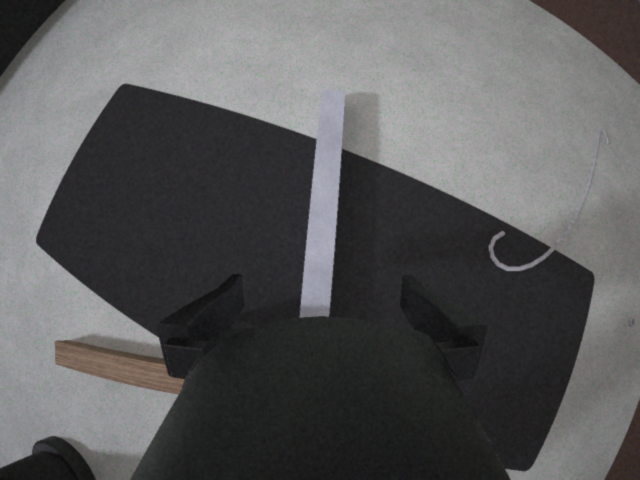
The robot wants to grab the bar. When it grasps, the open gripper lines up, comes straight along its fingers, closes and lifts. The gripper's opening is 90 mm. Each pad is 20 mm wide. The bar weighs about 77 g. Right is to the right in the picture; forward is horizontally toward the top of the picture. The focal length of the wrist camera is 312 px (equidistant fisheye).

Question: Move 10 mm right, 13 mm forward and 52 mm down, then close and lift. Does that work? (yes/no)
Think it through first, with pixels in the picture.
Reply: Open fingertips: [274, 277] and [396, 277]
Their height above the table: 9 mm
Way in: clear.
The fingers overlap it by 16 mm from their tips.
Width at the pads: 20 mm
Once gripped, the pads press on it head-on.
Weight: about 77 g
Center of mass: [323, 211]
The pads can hold that.
Answer: yes

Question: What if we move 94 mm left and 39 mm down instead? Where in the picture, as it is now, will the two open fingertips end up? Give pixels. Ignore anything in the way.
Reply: [140, 288] and [251, 294]
